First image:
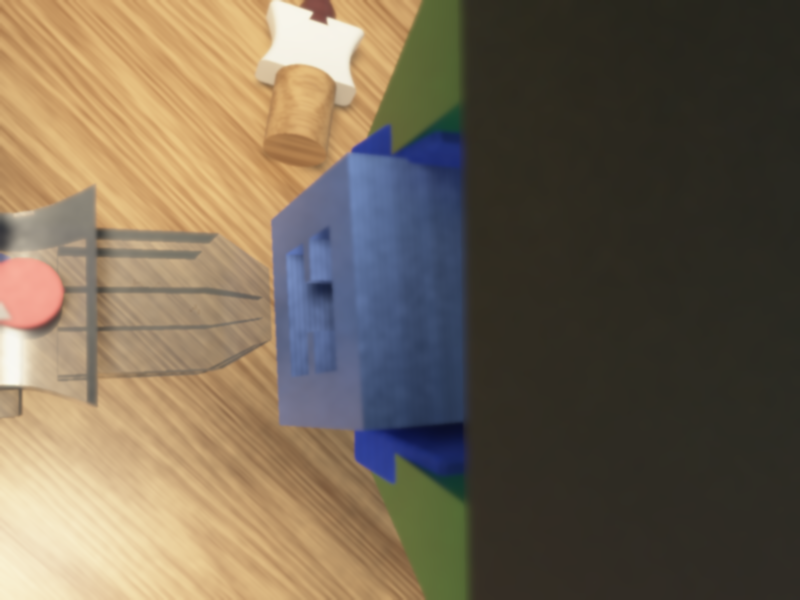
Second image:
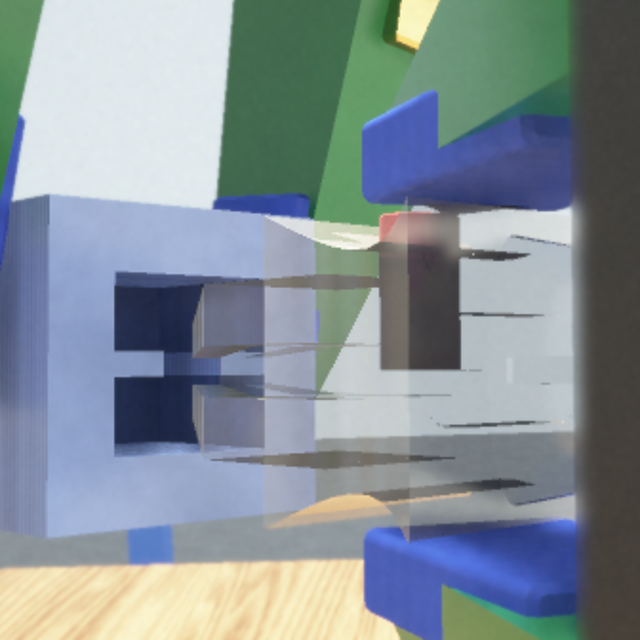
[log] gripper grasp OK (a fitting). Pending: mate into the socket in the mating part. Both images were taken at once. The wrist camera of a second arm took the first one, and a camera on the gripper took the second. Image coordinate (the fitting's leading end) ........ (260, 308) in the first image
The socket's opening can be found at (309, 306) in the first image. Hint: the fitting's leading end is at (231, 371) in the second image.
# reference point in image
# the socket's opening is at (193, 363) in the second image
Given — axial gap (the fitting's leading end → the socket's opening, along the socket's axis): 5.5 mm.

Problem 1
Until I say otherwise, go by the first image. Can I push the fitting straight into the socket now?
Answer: Yes. It's lined up and straight, so slide it straight in.

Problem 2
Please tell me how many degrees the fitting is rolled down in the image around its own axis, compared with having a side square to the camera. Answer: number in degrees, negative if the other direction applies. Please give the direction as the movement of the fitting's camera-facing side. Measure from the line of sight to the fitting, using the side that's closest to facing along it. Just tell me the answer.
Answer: -7

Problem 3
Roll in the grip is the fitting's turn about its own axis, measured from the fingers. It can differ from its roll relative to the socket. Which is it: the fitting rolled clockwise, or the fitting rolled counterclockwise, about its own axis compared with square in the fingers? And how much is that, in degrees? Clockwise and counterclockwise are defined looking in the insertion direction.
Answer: 0°
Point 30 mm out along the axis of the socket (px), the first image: (12, 308)
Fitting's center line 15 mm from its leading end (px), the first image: (118, 309)
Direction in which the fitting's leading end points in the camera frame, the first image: [0.89, 0.00, 0.45]
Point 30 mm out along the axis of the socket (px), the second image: (432, 361)
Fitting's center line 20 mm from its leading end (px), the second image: (390, 370)
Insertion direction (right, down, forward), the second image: [-0.72, 0.04, 0.70]
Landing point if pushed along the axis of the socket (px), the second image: (193, 371)
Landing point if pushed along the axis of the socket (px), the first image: (307, 308)
